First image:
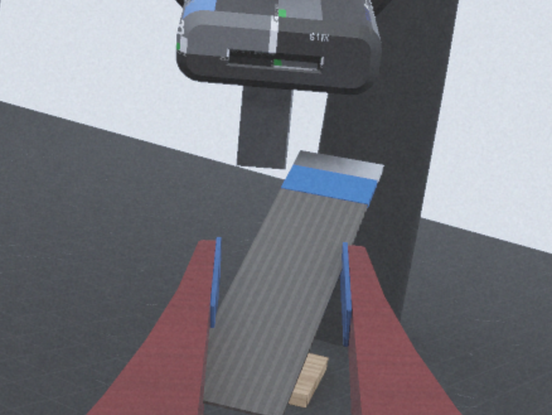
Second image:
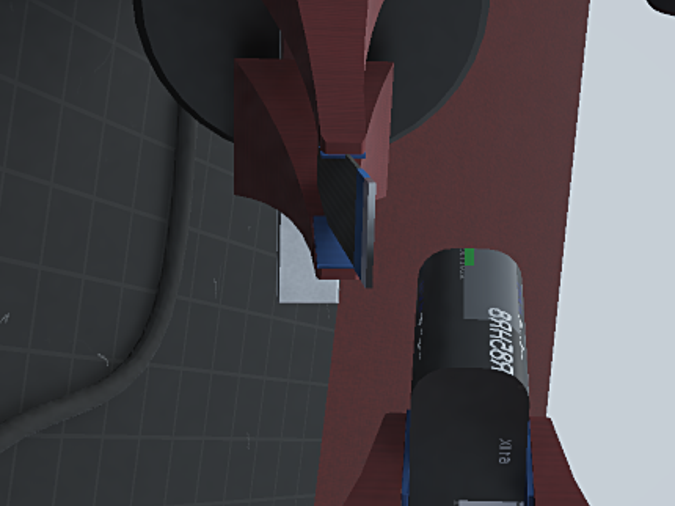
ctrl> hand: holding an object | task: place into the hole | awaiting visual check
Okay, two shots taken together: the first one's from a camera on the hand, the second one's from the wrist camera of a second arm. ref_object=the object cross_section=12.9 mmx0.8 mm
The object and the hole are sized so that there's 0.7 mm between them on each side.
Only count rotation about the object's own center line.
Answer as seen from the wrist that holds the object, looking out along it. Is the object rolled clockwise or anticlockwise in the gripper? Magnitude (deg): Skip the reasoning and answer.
2 degrees anticlockwise

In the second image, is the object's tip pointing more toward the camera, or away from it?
toward
